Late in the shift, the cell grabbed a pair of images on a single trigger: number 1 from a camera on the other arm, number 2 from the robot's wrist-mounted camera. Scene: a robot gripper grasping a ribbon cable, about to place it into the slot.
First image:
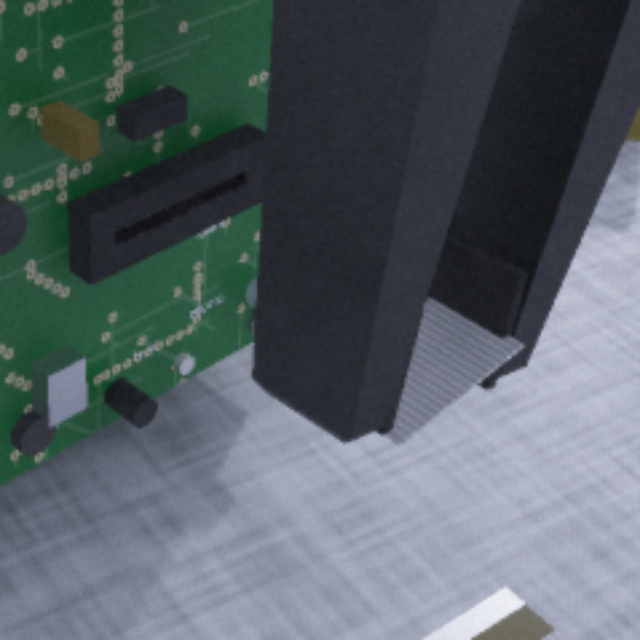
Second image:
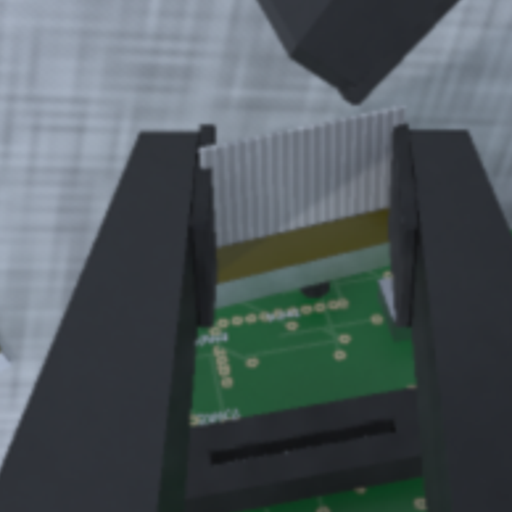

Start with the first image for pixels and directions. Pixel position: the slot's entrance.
(184,207)
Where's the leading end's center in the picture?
(321,305)
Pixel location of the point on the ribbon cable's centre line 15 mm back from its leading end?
(404,356)
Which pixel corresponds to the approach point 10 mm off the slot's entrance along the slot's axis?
(230,235)
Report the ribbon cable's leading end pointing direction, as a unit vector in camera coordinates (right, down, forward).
[-0.71, -0.42, 0.57]
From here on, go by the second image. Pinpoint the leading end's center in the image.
(305,283)
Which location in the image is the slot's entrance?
(303,440)
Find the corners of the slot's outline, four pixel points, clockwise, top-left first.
(209,451), (392,418), (396,430), (212,464)
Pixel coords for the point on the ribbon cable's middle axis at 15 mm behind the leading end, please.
(305,193)
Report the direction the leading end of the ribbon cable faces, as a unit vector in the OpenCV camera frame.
[0.00, 0.81, 0.59]
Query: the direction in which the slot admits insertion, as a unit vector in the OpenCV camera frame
[0.00, 0.80, 0.60]
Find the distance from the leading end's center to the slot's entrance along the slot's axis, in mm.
28.7
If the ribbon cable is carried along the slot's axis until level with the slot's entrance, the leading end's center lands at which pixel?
(305,429)
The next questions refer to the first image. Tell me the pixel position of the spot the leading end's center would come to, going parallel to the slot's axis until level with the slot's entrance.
(180,220)
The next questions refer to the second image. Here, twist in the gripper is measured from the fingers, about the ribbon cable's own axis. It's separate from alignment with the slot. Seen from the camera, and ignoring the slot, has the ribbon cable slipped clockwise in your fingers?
No
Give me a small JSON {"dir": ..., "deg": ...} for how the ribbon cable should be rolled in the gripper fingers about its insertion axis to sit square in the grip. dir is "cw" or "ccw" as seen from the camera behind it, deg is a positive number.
{"dir": "cw", "deg": 18.9}
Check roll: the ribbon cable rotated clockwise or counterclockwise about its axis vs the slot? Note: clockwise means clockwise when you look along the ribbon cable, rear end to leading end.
Counterclockwise
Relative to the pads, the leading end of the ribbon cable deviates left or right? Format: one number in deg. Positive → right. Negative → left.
0.1
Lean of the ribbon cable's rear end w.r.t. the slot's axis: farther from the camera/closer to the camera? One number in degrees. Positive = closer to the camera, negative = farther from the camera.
-0.7
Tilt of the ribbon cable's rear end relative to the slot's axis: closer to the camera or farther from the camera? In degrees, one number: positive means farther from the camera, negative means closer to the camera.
0.7
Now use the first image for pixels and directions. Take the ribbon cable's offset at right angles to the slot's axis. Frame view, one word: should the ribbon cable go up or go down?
up
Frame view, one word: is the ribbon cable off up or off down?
down
